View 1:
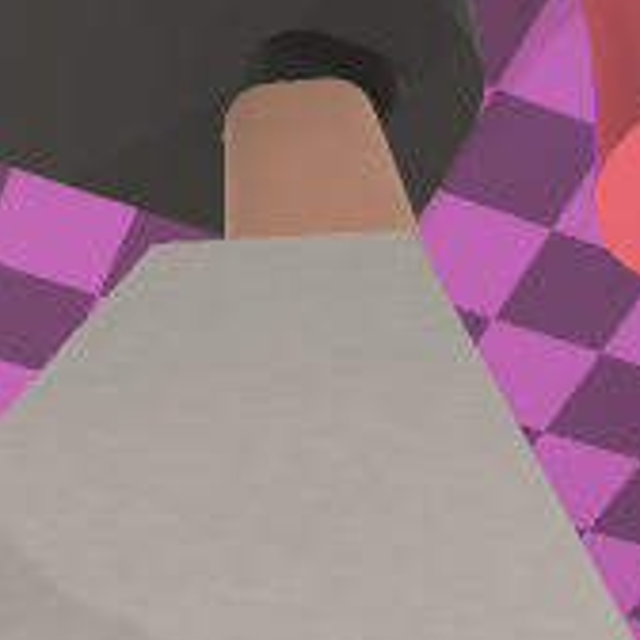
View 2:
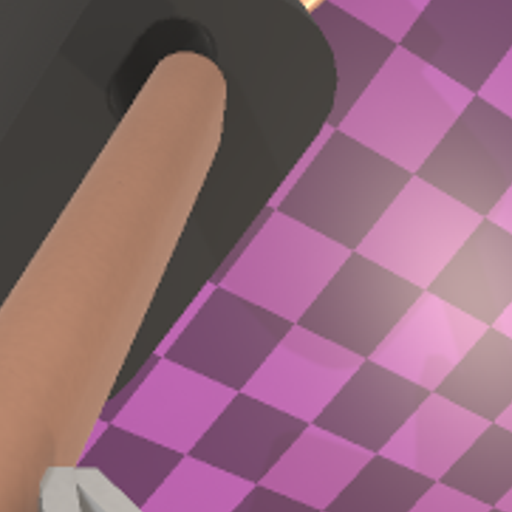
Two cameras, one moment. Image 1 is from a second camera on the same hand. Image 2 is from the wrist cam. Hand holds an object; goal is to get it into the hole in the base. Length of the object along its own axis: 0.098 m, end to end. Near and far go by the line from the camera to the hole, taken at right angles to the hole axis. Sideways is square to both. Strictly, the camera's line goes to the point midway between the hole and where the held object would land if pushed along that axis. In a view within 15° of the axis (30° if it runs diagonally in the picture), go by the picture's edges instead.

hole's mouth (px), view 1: (327, 81)
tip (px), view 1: (300, 127)
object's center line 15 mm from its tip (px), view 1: (308, 170)
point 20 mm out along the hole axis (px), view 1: (330, 217)
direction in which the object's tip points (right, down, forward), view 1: [-0.05, -0.27, 0.96]
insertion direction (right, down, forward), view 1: [0.00, -0.61, 0.79]
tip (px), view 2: (185, 110)
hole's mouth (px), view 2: (161, 75)
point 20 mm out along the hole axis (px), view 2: (194, 159)
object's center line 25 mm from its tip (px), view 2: (138, 199)
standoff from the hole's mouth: 3.5 mm
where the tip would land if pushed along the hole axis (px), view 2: (180, 97)
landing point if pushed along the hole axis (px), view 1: (300, 105)

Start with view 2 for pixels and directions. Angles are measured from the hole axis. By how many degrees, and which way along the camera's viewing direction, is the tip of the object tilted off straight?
13° away from the camera

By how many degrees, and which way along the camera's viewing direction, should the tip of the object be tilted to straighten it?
13° toward the camera

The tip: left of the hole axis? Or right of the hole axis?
right

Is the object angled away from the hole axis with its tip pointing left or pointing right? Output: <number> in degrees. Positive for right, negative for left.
17

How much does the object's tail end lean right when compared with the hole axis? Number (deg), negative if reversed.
-17

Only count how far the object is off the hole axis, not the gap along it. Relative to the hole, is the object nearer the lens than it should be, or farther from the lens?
Farther

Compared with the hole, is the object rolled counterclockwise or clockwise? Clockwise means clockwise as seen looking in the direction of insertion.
counterclockwise

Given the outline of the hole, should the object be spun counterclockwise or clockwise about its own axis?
clockwise
